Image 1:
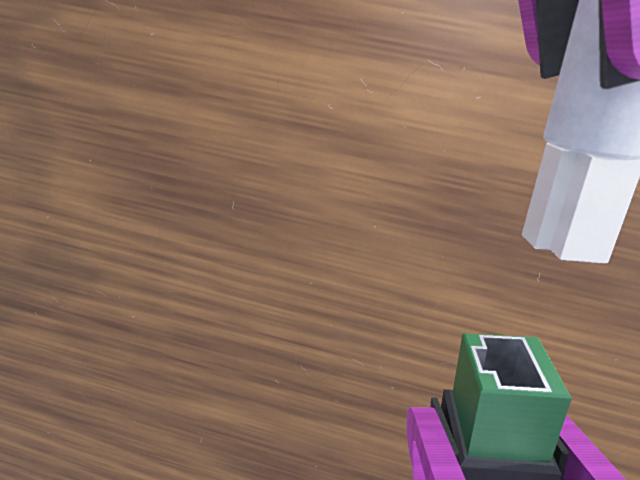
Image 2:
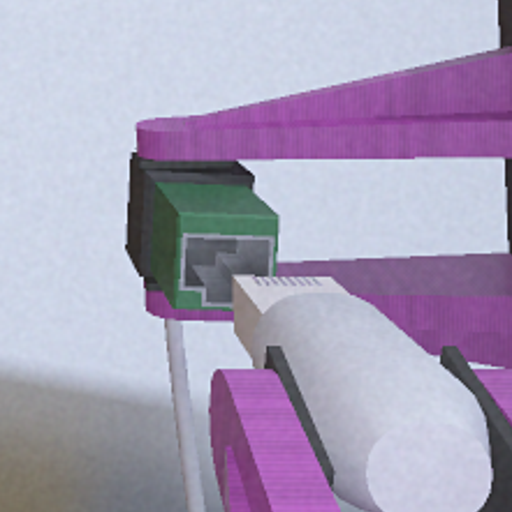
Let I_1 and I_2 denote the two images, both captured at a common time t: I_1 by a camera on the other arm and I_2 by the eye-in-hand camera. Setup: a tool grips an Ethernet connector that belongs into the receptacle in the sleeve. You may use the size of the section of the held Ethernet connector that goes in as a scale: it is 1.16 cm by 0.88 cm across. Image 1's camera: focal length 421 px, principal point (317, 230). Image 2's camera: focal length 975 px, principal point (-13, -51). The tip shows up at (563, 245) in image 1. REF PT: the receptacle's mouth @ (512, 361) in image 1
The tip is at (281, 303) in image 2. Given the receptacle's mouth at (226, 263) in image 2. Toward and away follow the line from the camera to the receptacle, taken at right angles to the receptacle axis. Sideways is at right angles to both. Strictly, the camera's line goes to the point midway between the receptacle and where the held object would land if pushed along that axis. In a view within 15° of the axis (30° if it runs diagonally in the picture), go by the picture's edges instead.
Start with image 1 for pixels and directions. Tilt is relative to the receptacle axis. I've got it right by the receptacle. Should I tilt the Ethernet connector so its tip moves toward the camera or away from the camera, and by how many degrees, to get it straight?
Tip away from the camera, 5°

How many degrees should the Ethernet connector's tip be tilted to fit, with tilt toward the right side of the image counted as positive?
2°

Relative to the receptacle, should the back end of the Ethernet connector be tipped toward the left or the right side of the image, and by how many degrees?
Toward the left side, 2 degrees

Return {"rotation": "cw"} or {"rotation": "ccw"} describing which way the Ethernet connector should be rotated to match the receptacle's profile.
{"rotation": "cw"}

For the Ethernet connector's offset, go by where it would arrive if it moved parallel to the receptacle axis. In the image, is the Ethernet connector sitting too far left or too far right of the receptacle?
Right

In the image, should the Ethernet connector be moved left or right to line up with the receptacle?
Left
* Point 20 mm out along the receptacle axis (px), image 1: (535, 263)
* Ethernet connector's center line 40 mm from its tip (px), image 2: (422, 466)
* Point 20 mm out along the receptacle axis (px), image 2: (273, 321)
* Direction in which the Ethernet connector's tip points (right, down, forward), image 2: [0.02, 0.04, 1.00]
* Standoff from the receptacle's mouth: 23.3 mm
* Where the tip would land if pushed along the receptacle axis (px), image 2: (226, 239)
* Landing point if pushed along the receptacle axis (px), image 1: (532, 361)
